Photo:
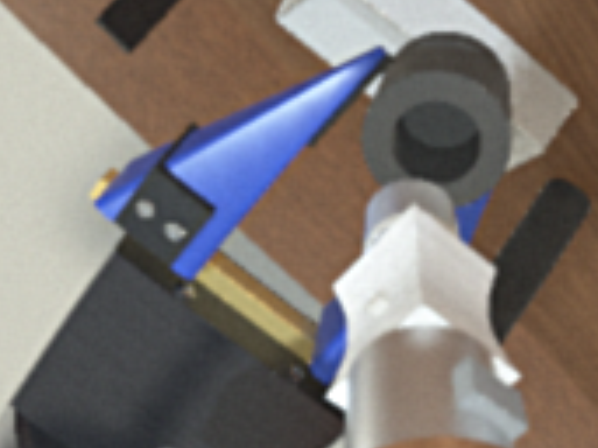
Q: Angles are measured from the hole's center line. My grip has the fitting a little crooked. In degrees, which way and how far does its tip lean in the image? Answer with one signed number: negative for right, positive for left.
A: 7°
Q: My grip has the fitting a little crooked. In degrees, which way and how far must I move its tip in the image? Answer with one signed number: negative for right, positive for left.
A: -7°
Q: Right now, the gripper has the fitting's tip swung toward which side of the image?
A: Left
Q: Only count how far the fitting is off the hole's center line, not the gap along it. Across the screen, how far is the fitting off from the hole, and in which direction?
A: 1.9 mm to the left
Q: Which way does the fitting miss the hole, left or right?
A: left
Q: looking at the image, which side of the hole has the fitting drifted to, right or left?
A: left
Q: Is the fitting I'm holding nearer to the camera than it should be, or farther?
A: It's farther than it should be.
